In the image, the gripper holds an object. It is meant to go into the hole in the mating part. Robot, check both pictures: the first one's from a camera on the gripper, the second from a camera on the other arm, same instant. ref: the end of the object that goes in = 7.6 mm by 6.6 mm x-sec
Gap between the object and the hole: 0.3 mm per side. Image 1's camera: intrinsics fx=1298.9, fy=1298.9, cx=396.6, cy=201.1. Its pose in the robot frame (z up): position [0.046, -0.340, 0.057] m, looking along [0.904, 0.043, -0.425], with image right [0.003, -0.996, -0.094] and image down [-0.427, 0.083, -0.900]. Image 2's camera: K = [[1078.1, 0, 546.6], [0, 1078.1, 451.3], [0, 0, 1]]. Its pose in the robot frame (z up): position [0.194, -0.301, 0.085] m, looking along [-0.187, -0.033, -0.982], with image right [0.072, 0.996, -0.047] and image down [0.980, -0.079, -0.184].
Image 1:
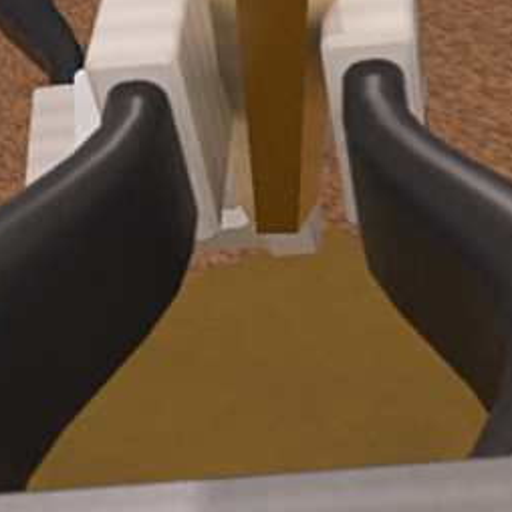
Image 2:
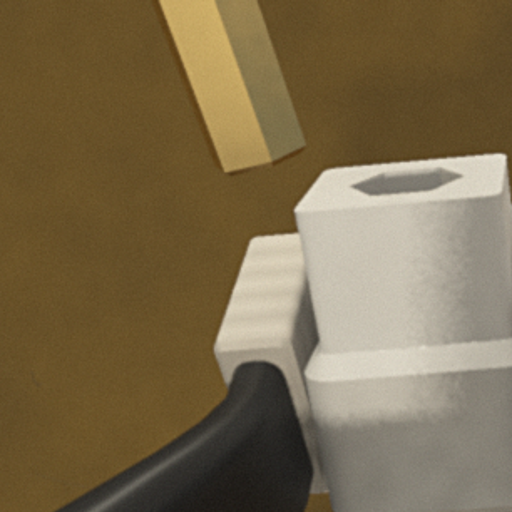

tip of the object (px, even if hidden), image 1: (277, 200)
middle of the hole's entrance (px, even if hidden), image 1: (147, 127)
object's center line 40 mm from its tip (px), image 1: (274, 37)
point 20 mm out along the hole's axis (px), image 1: (84, 58)
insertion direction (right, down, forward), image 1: [0.06, 0.22, 0.97]
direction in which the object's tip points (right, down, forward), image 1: [-0.08, 0.26, 0.96]
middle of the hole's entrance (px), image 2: (406, 181)
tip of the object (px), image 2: (262, 161)
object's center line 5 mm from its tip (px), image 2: (238, 96)
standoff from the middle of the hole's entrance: 1 mm
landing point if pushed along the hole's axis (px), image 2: (263, 169)
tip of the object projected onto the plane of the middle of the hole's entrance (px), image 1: (278, 201)
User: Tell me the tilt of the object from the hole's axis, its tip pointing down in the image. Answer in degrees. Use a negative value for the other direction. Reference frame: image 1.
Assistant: 2.2
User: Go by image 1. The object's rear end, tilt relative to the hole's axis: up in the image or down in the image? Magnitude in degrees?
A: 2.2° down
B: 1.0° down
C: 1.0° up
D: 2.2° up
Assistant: D
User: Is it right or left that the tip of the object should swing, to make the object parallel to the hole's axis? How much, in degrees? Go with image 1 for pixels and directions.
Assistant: right, 8.3°
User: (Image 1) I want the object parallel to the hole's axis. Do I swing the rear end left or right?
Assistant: left
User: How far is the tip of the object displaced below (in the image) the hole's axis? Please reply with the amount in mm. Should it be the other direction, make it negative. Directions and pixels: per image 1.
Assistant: 7
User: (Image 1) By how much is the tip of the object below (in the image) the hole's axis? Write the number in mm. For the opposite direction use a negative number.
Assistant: 7
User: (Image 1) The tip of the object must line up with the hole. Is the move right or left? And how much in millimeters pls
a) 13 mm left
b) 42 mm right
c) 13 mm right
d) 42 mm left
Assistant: a
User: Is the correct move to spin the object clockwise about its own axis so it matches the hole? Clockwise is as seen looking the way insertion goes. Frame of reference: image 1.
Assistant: no
